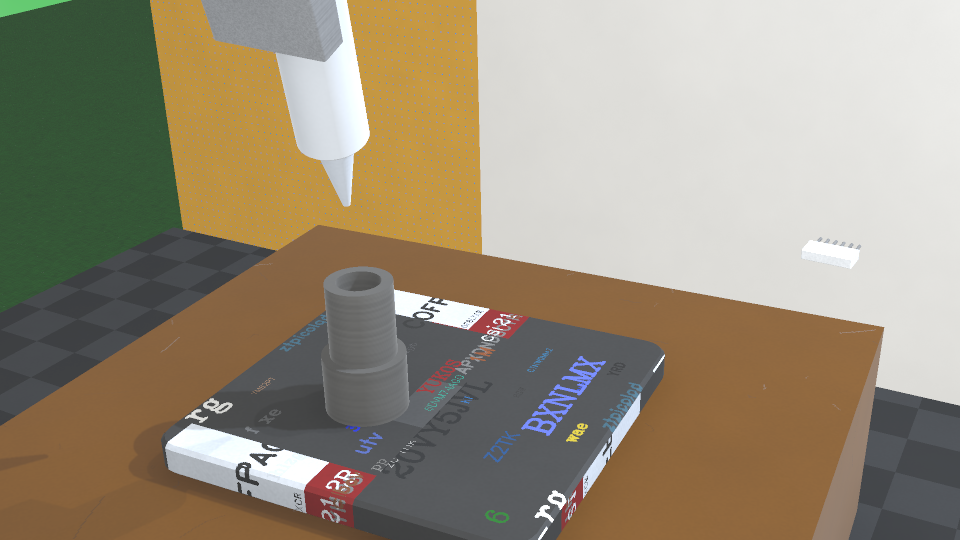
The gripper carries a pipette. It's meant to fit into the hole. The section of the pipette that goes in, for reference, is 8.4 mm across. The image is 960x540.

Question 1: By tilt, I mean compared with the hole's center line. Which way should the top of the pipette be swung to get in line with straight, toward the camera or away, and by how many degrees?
Away from the camera, 20°

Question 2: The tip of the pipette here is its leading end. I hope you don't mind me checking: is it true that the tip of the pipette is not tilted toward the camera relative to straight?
Yes

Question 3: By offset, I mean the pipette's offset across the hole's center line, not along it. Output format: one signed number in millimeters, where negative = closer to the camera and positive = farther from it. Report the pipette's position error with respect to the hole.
-4.1

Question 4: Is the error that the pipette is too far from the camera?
No

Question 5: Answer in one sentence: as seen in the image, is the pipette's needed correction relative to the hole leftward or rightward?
Its needed correction is rightward.

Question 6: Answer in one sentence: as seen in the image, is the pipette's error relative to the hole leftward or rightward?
Its error is leftward.

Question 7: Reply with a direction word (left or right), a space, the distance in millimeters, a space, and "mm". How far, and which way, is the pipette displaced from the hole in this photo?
left 1.3 mm

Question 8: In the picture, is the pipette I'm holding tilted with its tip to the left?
No
